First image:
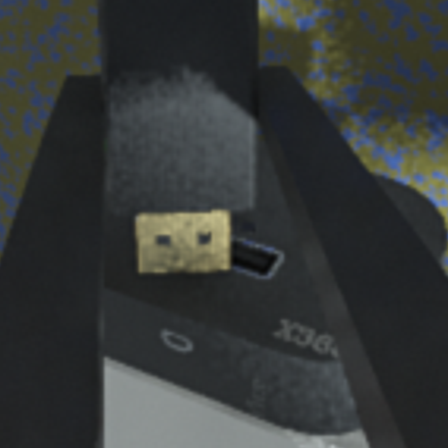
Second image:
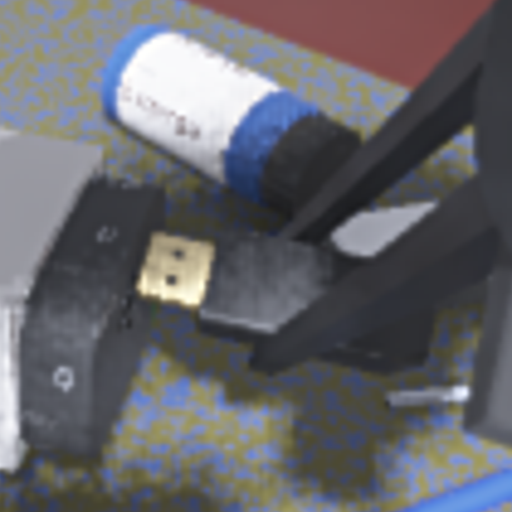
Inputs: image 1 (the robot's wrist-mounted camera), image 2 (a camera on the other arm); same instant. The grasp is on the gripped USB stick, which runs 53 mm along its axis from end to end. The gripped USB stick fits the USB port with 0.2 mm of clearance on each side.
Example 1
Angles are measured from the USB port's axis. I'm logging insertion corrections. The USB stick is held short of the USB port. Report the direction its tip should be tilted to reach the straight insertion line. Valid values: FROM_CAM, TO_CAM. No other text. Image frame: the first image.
FROM_CAM
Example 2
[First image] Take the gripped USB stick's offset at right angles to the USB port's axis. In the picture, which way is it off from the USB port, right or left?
left
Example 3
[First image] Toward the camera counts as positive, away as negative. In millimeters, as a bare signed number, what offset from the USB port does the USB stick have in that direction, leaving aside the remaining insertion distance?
3.7
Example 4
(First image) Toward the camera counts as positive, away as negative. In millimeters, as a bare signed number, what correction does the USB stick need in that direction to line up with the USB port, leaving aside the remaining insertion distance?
-3.7
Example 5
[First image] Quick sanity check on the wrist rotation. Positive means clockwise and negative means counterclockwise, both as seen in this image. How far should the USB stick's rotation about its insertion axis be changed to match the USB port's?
31.0°
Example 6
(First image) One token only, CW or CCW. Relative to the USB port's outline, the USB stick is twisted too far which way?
CCW
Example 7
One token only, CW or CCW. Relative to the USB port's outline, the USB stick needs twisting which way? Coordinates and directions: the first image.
CW
